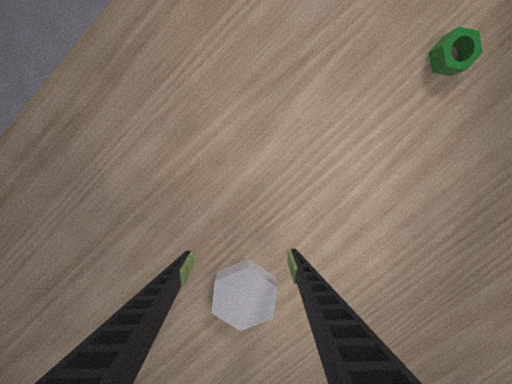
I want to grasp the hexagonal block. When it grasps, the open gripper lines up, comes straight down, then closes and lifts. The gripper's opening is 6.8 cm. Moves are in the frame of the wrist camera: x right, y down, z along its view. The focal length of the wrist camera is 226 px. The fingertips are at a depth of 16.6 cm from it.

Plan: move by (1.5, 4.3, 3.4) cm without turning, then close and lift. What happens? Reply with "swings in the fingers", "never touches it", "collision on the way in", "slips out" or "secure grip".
collision on the way in
